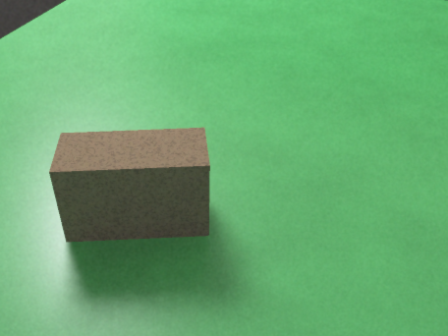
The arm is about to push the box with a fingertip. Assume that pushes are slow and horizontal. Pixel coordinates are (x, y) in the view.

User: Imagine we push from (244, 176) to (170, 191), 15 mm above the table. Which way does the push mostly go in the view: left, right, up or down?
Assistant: left

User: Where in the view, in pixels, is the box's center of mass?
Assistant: (135, 184)

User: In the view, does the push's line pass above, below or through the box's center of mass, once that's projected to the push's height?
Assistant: Through it

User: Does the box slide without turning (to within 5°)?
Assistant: Yes.
